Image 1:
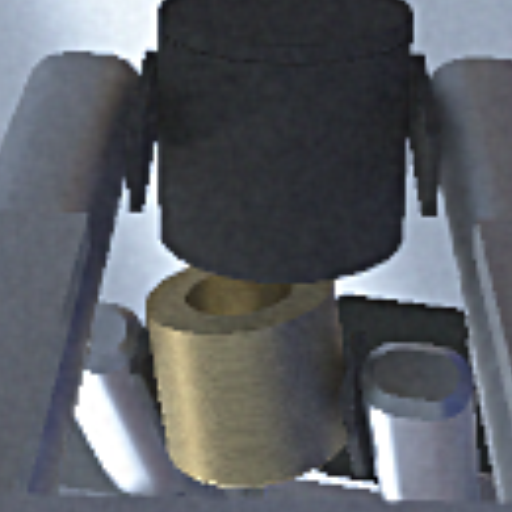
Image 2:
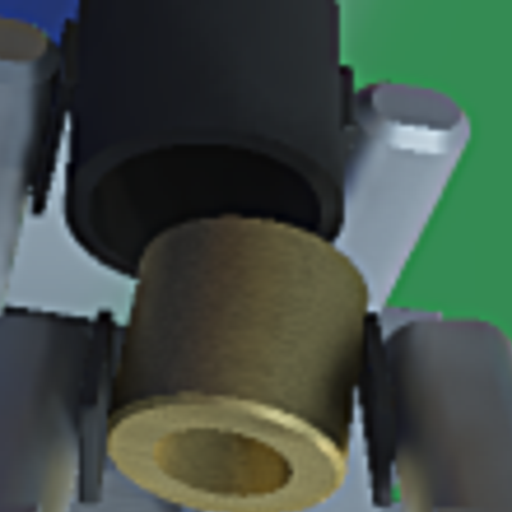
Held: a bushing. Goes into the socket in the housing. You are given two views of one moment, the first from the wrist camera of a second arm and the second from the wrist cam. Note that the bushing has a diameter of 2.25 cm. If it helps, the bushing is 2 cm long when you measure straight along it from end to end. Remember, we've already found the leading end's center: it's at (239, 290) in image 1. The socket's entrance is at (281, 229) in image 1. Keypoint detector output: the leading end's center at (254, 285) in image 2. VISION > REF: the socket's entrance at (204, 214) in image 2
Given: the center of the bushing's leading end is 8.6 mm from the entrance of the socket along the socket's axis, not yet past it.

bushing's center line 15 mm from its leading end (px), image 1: (256, 404)
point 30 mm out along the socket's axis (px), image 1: (276, 457)
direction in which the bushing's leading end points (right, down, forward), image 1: [-0.13, -0.96, -0.25]
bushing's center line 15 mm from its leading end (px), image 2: (230, 419)
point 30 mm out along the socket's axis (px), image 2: (198, 484)
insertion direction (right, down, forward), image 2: [0.01, -0.84, 0.55]
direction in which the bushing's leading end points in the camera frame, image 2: [0.16, -0.83, 0.54]
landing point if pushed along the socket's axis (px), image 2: (254, 213)
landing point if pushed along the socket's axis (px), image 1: (240, 223)
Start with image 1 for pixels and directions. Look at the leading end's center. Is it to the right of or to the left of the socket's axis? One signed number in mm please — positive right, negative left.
-4.8
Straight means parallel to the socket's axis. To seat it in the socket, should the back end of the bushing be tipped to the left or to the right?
left
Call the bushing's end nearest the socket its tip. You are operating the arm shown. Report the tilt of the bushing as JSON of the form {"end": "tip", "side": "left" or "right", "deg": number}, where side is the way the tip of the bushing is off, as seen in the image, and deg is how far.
{"end": "tip", "side": "left", "deg": 8}
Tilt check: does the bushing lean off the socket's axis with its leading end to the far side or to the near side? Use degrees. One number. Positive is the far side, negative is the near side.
2
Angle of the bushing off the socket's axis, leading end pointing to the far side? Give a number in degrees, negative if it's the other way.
2
